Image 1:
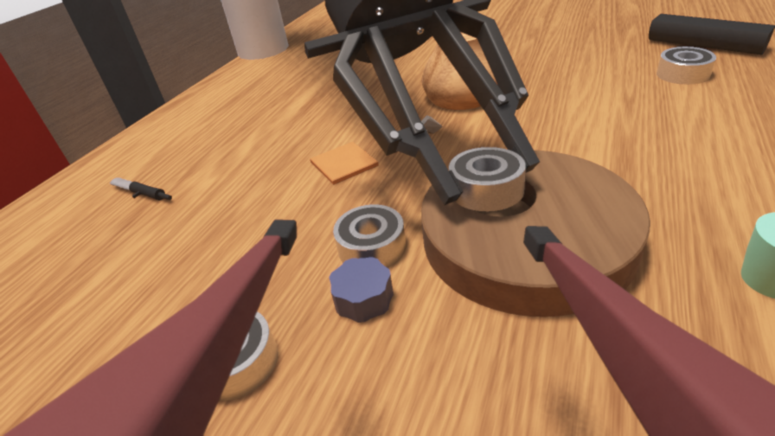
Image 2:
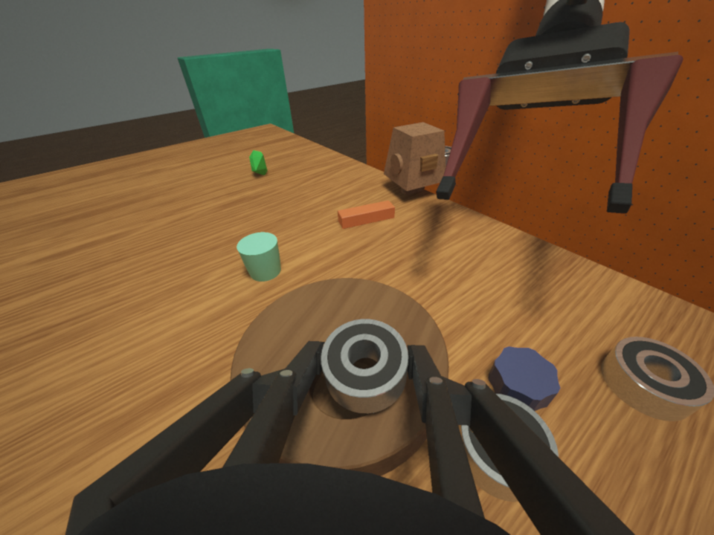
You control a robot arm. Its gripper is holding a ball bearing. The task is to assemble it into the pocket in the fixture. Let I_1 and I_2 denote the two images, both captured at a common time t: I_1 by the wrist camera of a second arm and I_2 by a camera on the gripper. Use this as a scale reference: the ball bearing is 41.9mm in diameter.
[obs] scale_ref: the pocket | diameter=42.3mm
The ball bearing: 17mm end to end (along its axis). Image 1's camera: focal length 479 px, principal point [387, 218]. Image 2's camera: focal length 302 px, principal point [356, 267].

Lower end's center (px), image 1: [486, 190]
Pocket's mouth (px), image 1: [499, 193]
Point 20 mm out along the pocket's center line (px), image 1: [500, 164]
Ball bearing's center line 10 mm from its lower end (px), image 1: [486, 175]
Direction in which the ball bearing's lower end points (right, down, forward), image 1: [0.12, 0.81, 0.57]
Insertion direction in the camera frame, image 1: [0.11, 0.78, 0.62]
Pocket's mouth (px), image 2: [348, 377]
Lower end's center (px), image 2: [365, 371]
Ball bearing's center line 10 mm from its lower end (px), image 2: [364, 361]
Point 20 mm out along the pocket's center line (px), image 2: [345, 356]
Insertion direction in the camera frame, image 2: [0.04, 0.77, 0.64]
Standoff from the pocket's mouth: 6 mm
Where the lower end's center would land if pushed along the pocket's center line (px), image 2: [365, 378]
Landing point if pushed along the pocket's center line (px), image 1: [486, 199]
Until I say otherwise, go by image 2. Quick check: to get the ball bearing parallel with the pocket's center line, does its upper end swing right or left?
Right
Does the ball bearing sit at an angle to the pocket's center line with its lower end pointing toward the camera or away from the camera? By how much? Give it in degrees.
3° away
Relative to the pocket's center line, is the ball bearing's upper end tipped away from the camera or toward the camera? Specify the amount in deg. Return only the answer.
3° toward
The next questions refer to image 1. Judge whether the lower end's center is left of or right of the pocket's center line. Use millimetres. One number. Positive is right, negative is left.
-7
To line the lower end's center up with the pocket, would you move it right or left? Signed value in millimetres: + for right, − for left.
7
